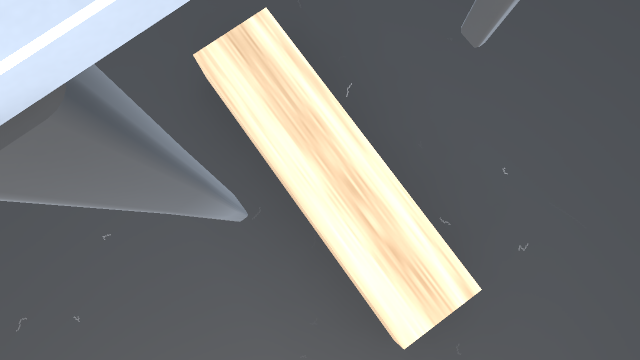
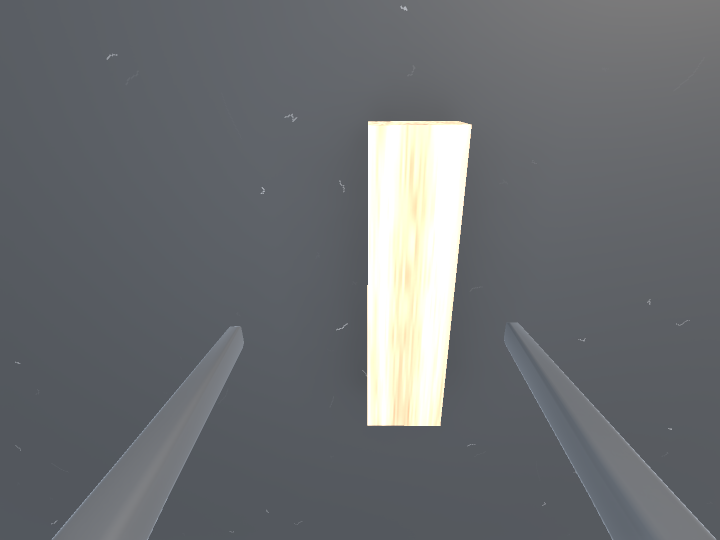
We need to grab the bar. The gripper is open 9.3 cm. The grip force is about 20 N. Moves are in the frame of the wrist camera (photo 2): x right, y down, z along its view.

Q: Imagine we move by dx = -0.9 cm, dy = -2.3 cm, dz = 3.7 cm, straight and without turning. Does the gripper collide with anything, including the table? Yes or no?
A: Yes

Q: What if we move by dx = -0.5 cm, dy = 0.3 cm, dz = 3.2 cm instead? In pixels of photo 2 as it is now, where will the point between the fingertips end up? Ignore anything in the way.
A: [357, 328]
